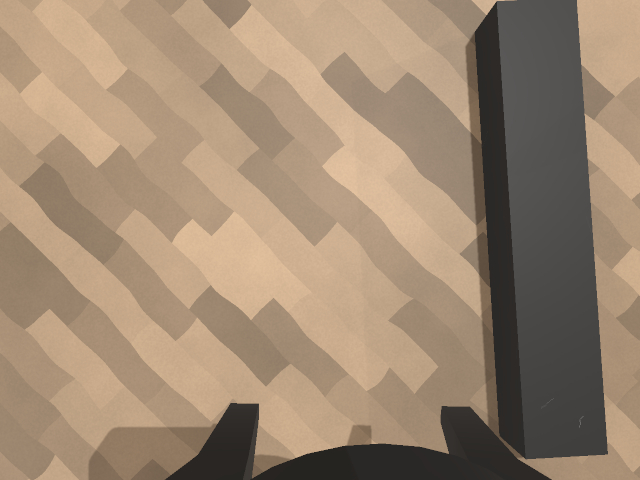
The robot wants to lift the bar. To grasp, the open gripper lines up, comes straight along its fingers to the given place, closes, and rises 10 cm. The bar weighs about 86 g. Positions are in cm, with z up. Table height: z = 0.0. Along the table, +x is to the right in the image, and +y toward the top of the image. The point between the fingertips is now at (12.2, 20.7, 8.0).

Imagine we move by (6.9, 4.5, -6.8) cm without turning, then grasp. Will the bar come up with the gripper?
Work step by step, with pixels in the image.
Open fingertips: (480, 224) and (598, 227)
Their height above the table: 1.3 cm
Way in: clear.
The fingers overlap it by 1.5 cm from their tips.
Width at the pads: 2.6 cm
Once gripped, the pads press on it head-on.
Weight: about 86 g
Center of mass: (536, 227)
The pads can hold that.
Answer: Yes

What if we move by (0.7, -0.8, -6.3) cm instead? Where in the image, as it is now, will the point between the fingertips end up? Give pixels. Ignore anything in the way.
(359, 390)

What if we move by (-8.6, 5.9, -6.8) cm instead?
(77, 183)

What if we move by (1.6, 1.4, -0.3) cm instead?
(421, 346)

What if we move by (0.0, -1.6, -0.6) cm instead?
(348, 477)

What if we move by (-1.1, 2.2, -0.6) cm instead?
(300, 310)

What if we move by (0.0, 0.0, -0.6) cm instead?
(348, 405)

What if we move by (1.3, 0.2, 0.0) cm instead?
(410, 400)
